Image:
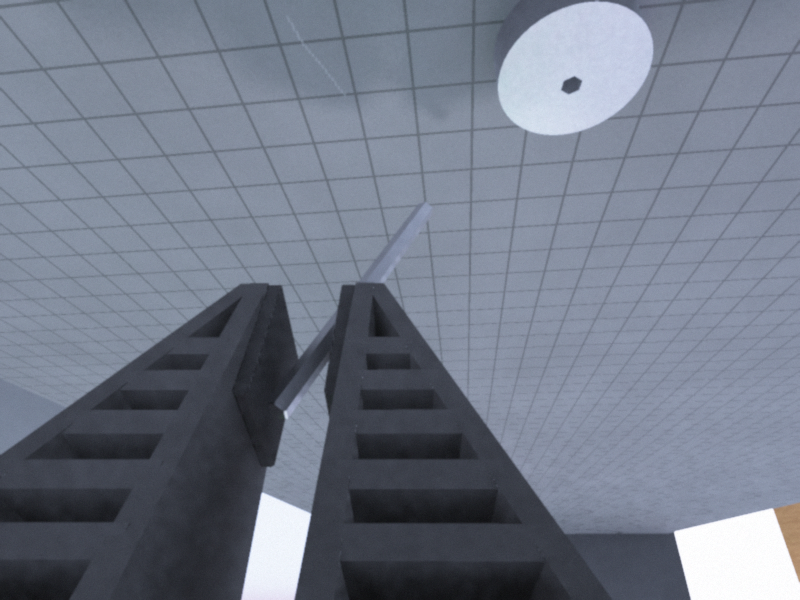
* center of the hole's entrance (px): (571, 85)
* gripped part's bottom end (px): (425, 208)
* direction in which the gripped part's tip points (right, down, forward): [0.39, -0.60, 0.70]
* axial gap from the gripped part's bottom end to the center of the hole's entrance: 18 mm
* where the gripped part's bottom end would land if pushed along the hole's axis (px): (423, 139)
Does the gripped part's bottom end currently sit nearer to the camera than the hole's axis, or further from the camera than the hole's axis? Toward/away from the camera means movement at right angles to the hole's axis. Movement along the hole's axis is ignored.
further
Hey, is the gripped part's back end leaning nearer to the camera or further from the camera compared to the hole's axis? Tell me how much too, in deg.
nearer, 23.7°
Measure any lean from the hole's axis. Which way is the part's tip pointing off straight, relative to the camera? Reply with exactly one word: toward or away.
away
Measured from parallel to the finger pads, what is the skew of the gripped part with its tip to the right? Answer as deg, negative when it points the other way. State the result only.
22.3
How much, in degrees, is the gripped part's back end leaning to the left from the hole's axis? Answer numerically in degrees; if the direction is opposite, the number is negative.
17.1
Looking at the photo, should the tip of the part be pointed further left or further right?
It should be pointed further left.
